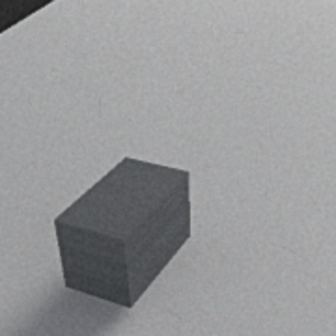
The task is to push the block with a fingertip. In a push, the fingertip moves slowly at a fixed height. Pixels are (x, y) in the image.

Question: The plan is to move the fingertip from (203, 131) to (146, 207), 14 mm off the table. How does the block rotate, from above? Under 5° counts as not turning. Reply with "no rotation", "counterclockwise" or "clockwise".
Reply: no rotation
